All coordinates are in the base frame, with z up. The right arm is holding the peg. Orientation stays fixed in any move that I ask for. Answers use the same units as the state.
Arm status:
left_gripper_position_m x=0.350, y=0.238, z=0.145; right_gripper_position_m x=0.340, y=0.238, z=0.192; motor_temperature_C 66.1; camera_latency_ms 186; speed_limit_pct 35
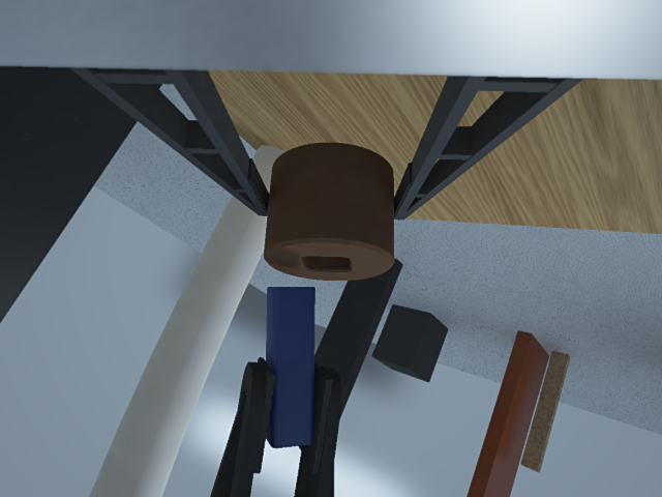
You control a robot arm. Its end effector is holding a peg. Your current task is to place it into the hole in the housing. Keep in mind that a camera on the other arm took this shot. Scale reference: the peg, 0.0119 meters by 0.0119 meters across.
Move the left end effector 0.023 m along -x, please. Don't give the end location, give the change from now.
x=-0.023, y=0.000, z=0.000

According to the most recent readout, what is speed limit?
35%
